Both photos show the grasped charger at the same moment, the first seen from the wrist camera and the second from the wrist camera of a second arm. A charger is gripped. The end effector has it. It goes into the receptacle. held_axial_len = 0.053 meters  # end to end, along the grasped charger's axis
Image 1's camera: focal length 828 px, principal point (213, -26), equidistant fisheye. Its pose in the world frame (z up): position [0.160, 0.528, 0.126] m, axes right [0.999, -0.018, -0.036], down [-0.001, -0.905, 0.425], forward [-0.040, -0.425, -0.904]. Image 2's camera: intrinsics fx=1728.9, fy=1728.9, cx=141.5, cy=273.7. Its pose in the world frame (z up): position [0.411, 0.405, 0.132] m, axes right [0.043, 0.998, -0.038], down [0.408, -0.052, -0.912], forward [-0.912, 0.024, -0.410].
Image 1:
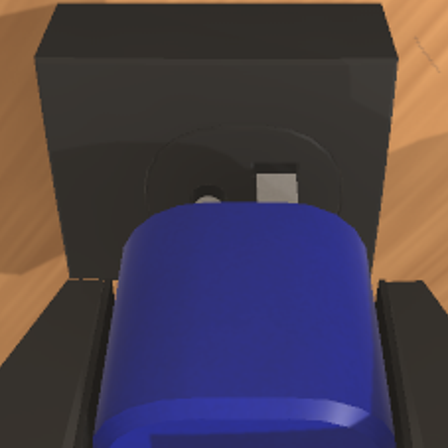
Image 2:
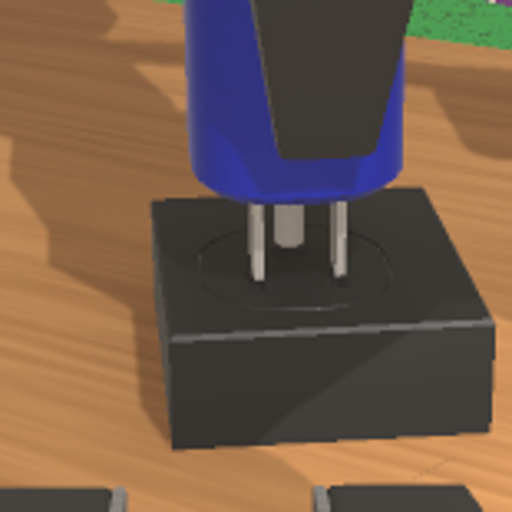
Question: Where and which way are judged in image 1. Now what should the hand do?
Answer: It's lined up and straight, so push it straight in.

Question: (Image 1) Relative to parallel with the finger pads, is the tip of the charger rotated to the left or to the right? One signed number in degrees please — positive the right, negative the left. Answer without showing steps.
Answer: 0
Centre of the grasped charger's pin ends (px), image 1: (244, 205)
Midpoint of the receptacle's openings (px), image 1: (243, 199)
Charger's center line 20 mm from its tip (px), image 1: (244, 292)
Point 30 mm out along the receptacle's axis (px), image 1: (242, 335)
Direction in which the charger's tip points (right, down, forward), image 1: [0.03, -0.43, 0.90]
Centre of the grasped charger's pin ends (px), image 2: (293, 257)
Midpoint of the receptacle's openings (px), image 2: (293, 266)
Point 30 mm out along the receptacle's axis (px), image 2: (292, 86)
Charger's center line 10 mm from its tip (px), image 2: (293, 199)
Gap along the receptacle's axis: 1.5 mm
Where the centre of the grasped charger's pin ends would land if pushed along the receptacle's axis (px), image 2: (293, 266)
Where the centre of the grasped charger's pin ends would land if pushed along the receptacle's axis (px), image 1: (244, 199)
